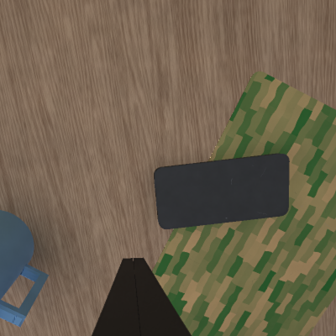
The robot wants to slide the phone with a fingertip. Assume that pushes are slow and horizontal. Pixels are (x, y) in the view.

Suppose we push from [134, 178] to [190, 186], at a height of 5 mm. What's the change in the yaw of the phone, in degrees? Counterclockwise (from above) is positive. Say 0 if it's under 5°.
0
